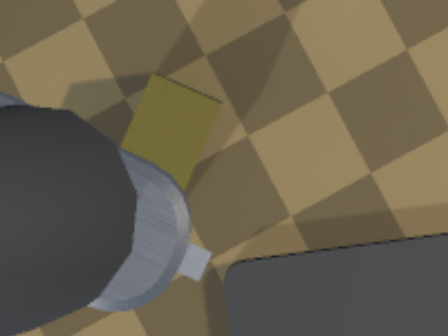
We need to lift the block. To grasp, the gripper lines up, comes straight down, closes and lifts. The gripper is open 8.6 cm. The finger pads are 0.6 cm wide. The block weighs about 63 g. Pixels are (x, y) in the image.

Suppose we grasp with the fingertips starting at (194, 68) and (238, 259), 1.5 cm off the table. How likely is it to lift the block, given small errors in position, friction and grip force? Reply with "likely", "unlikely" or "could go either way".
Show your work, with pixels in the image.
Way in: clear.
The fingers overlap it by 2.1 cm from their tips.
They meet a corner or a slope.
That's too steep for friction to hold.
Answer: unlikely
